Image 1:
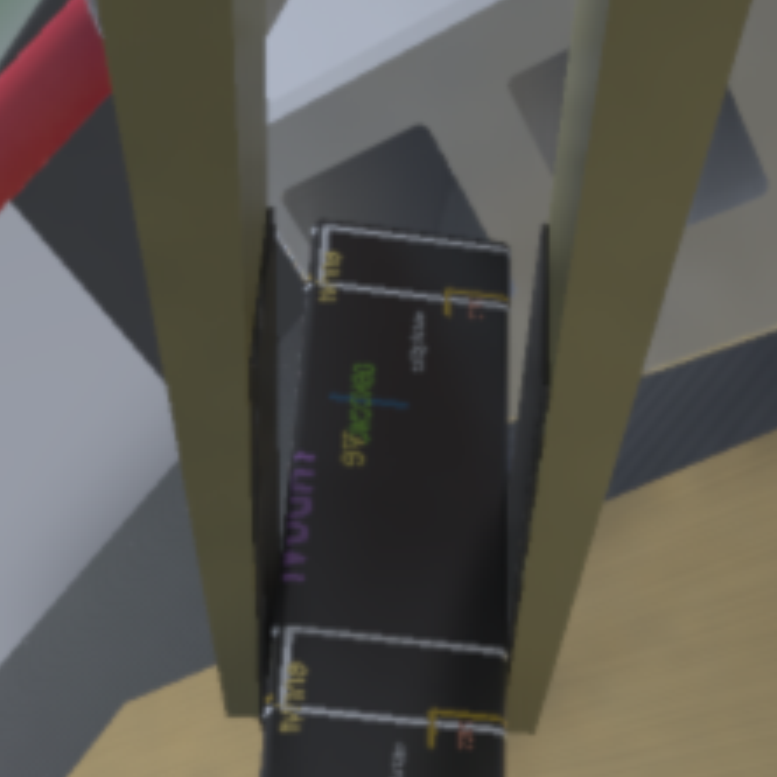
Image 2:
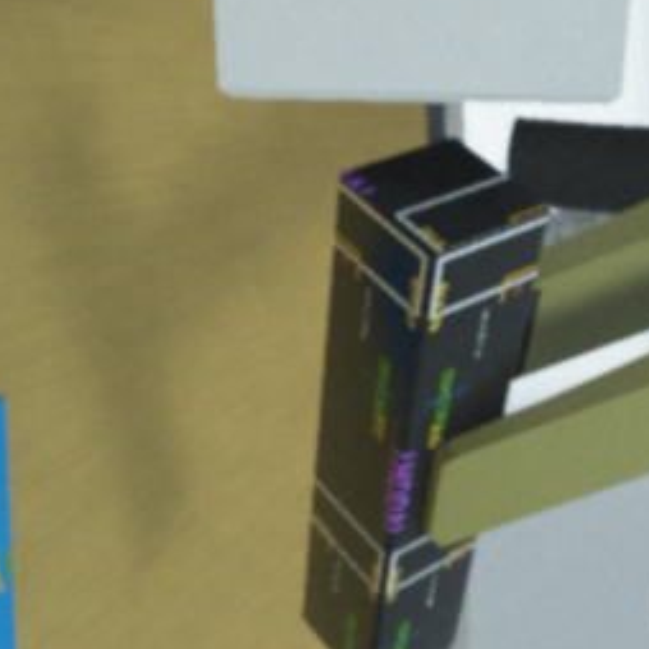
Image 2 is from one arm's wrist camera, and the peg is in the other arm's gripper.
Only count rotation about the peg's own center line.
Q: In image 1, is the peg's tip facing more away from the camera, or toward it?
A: away
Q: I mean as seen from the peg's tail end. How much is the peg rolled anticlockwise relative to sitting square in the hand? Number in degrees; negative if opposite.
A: -4
